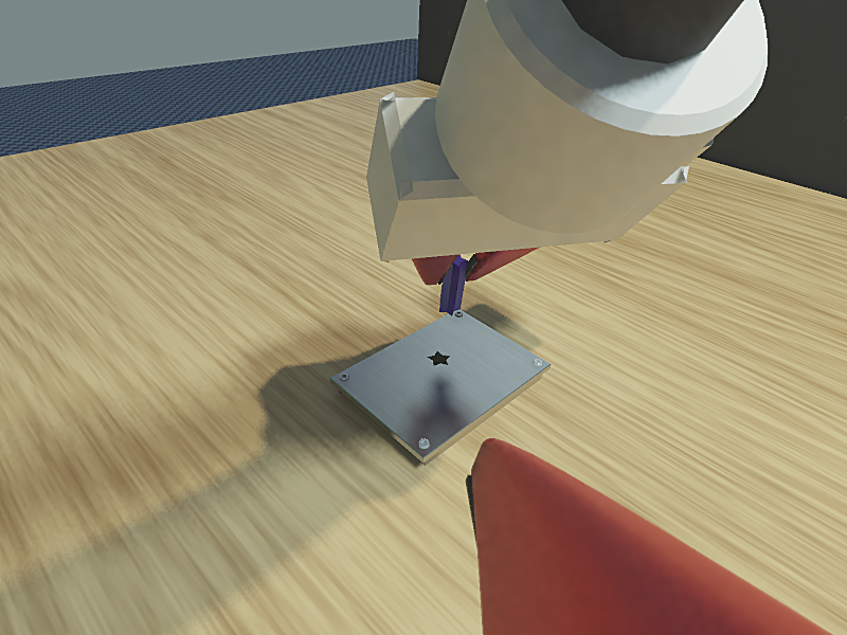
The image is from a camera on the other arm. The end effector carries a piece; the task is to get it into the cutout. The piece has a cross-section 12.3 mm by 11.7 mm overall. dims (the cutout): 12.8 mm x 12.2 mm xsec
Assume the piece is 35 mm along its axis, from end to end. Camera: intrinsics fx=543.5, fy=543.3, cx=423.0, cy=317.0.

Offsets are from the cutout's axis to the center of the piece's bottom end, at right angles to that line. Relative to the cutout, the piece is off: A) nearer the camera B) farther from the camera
B
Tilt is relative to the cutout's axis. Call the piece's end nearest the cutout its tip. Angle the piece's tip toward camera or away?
toward
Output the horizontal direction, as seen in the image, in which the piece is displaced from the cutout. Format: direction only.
right
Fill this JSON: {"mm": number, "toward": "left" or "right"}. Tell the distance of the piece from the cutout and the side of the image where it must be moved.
{"mm": 2.7, "toward": "left"}
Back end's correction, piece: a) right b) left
b
